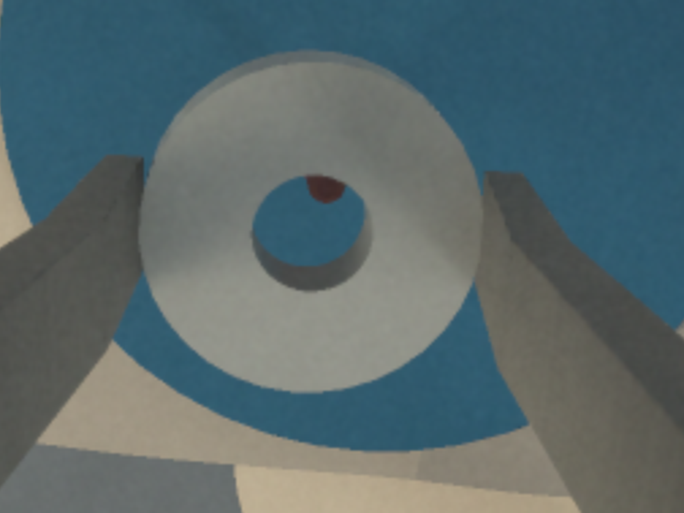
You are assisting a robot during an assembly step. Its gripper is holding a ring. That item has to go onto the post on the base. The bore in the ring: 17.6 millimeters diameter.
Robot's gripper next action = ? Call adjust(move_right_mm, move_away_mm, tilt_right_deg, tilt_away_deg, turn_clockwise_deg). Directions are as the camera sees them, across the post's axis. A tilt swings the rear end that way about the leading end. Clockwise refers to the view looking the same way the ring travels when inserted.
adjust(3.9, -1.2, 0, 0, 0)
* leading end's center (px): (307,212)
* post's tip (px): (327,186)
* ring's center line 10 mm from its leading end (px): (312,231)
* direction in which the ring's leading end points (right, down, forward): [-0.05, -0.31, 0.95]
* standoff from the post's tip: 6.7 mm
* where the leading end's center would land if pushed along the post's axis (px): (305,200)
